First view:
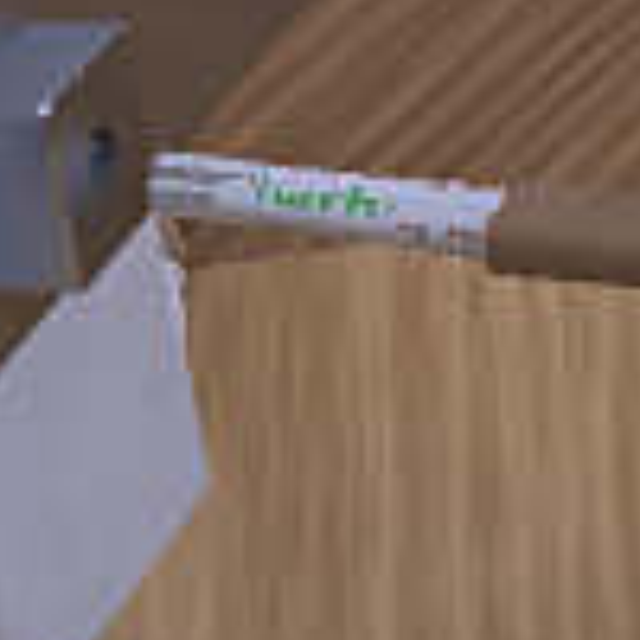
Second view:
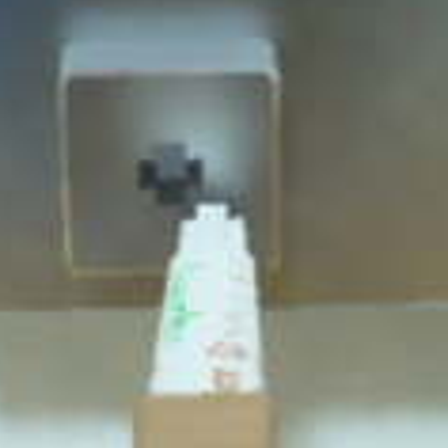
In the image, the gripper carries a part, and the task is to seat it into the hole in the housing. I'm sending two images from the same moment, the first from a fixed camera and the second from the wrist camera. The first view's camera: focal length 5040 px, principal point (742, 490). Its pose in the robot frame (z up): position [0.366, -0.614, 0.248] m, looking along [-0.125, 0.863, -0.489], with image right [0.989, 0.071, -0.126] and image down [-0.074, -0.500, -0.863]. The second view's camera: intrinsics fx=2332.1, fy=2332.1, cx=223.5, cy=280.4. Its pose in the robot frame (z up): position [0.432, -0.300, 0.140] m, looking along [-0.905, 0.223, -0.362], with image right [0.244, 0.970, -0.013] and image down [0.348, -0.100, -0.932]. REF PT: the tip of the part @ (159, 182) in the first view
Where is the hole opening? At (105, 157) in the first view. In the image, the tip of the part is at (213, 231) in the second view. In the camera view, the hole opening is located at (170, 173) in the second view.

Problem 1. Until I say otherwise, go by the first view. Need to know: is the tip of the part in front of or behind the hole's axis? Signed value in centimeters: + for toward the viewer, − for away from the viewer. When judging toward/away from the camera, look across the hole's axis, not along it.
-0.45

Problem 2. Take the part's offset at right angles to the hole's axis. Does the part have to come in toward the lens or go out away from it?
in
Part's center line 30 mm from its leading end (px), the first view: (513, 226)
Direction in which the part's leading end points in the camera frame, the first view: [-0.94, -0.13, 0.30]
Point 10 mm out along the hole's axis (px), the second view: (171, 218)
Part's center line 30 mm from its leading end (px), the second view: (205, 430)
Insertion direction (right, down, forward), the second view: [-0.03, -0.36, 0.93]
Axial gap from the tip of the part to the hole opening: 0.26 cm
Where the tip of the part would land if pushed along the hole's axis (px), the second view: (212, 220)
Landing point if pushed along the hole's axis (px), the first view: (129, 182)

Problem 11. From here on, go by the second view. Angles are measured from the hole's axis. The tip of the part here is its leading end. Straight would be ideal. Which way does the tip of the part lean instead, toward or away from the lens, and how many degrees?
Toward the lens, 5°

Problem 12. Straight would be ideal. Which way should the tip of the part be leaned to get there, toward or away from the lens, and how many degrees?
Away from the lens, 5°

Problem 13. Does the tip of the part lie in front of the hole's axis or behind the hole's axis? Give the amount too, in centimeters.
Behind, 0.38 cm
